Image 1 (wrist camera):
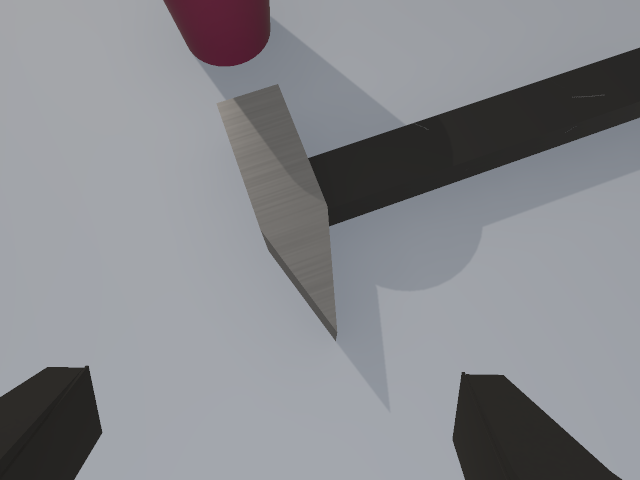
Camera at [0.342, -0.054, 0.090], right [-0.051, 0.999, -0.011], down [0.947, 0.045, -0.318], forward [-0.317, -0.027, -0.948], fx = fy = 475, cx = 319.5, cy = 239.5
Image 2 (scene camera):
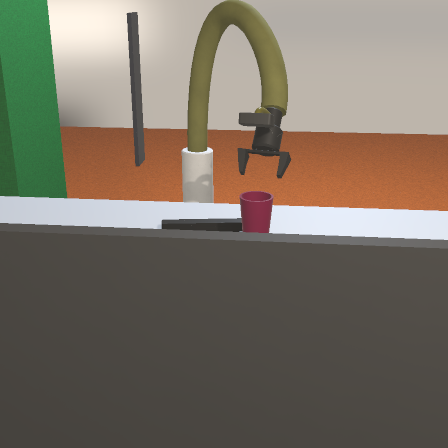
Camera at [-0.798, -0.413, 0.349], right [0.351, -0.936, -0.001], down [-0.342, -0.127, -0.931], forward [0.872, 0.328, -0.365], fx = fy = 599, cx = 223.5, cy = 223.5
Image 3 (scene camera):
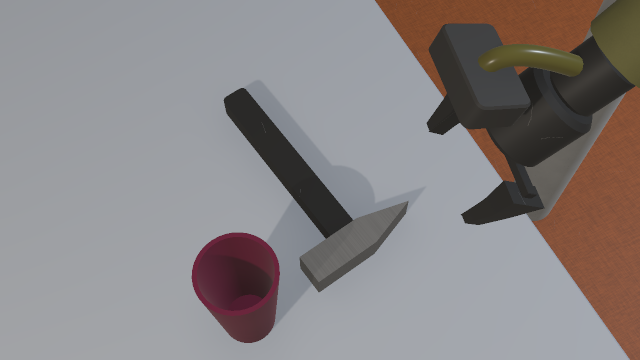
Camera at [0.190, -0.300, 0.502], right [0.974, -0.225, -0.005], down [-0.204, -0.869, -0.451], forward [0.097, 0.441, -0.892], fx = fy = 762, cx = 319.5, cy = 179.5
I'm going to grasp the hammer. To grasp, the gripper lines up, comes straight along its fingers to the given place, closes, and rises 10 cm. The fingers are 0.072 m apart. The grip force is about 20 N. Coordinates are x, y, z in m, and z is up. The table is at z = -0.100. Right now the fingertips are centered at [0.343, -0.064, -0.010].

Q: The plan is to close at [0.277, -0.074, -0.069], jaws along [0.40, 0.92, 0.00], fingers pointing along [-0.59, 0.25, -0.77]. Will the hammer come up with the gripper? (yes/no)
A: no
